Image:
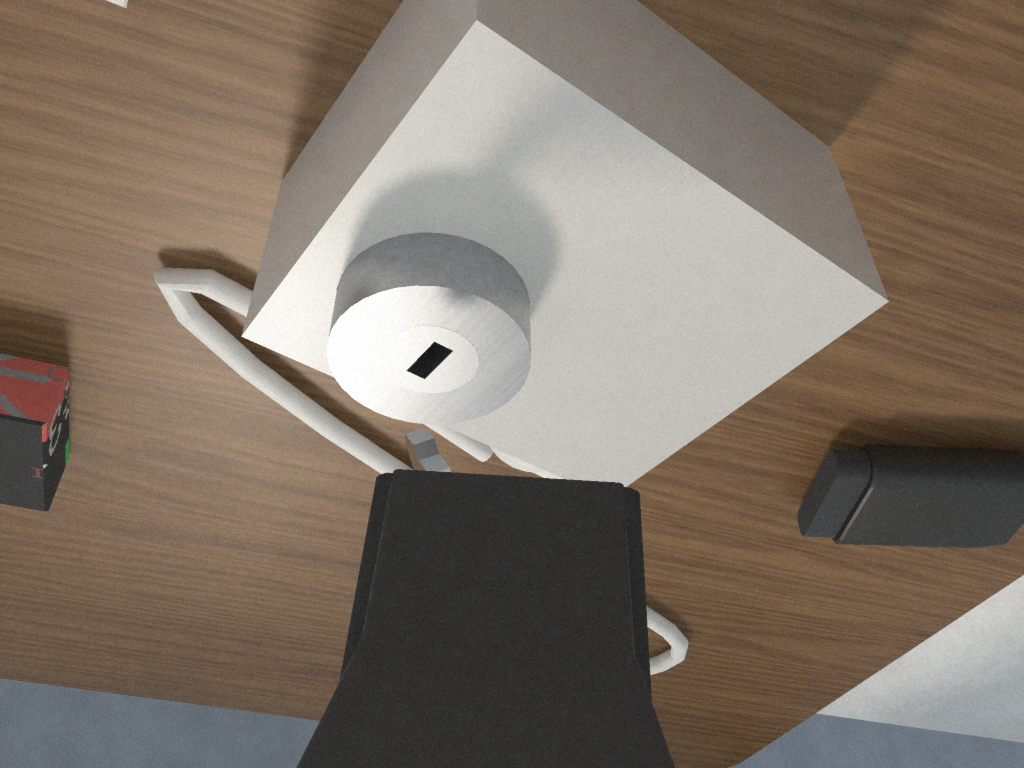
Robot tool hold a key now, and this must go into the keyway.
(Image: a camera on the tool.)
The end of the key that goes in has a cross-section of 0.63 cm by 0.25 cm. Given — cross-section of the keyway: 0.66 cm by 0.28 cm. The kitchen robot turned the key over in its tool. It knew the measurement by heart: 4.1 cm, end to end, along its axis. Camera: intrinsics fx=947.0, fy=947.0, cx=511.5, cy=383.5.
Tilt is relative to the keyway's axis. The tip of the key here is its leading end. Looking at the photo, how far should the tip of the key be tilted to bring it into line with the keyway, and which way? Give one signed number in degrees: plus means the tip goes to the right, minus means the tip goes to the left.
23.8°

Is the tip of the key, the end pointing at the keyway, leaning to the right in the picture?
No

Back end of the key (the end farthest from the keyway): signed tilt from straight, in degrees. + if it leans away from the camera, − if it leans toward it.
-4.5°

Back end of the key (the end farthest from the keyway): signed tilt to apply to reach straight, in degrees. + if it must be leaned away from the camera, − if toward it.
4.5°

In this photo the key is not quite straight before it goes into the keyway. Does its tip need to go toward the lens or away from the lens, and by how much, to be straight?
Toward the lens, 4.5°

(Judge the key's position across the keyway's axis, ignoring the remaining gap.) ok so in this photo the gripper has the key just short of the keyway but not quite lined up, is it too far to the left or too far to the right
too far to the left

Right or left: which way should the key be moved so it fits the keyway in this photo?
right

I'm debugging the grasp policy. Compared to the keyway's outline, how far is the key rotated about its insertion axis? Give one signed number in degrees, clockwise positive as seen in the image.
-34.0°

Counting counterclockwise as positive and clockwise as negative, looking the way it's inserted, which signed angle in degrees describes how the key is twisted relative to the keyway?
34.0°

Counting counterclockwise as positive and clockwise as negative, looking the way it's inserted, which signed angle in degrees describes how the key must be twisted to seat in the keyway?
-34.0°

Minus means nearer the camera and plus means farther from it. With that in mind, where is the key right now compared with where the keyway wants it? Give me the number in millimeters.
+0.7 mm

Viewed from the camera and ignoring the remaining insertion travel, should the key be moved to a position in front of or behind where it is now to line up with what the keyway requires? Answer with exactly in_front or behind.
in_front

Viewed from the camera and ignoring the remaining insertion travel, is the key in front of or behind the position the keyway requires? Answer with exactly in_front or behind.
behind
